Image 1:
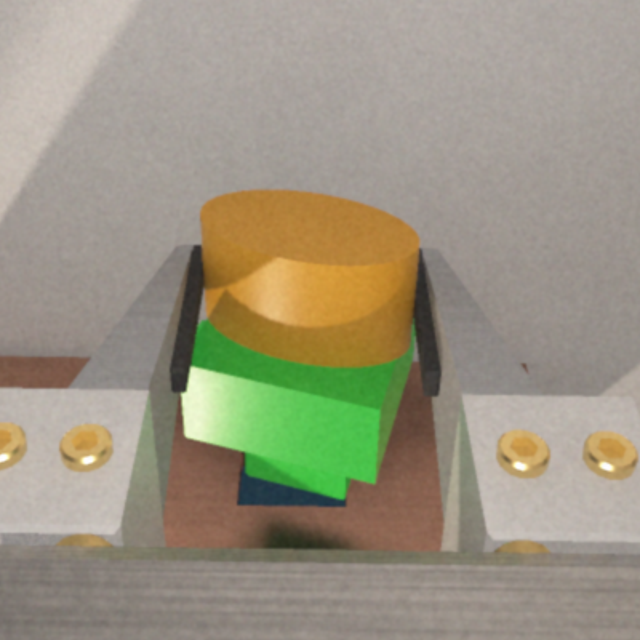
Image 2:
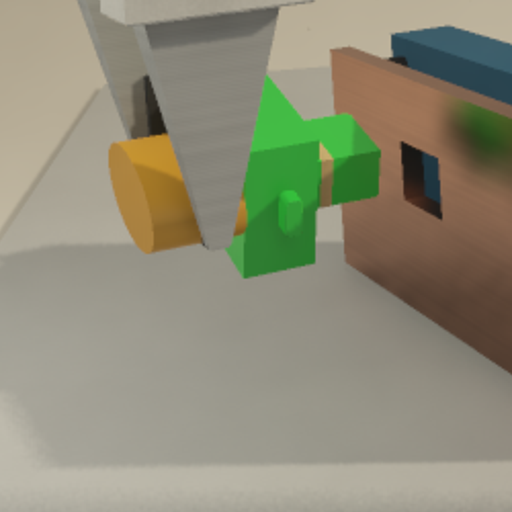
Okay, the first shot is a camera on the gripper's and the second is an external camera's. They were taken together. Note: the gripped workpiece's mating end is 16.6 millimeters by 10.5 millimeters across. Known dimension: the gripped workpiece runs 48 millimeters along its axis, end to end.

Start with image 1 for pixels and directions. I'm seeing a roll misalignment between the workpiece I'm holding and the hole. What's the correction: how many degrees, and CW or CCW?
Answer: 17° CCW

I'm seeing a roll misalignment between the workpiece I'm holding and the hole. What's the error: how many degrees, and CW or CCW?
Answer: 17° CW

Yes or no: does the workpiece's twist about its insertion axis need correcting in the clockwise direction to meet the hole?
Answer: No

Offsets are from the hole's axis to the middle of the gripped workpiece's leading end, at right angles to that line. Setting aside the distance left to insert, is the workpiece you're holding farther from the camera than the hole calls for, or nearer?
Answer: Nearer

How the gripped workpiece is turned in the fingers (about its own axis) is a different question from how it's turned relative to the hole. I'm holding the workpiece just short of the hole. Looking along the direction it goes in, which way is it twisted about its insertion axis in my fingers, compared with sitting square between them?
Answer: Clockwise

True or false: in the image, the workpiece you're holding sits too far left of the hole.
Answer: False

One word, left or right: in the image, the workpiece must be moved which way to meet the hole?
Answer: left
